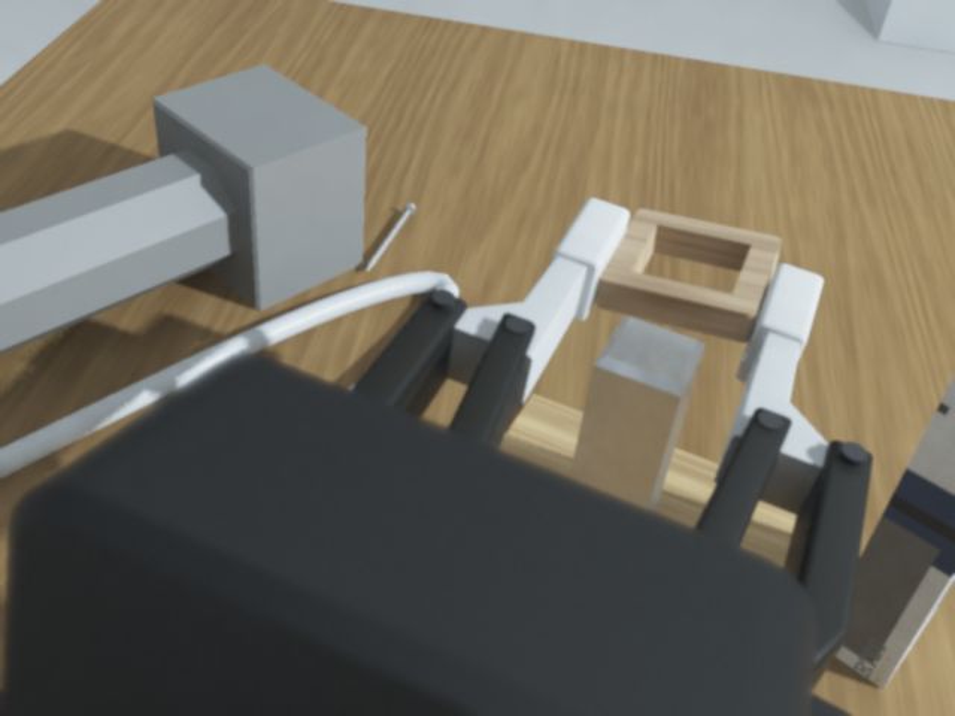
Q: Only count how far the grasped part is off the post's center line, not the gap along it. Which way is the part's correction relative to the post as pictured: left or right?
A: Left
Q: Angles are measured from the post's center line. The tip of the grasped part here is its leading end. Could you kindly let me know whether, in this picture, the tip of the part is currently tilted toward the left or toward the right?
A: The tip is tilted toward the right.
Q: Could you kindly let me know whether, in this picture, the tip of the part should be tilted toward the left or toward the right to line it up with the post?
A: The tip should be tilted toward the left.
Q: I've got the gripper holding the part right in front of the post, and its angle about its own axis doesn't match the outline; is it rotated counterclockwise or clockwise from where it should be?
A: It's rotated 2.6° counterclockwise from where it should be.
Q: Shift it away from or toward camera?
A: Toward
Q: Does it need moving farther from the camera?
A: No.
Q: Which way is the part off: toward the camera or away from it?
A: Away from the camera, 4.7 mm.
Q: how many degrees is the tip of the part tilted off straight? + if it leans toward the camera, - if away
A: +2.0°
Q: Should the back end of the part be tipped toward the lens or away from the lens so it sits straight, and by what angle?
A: Toward the lens, 2.0°
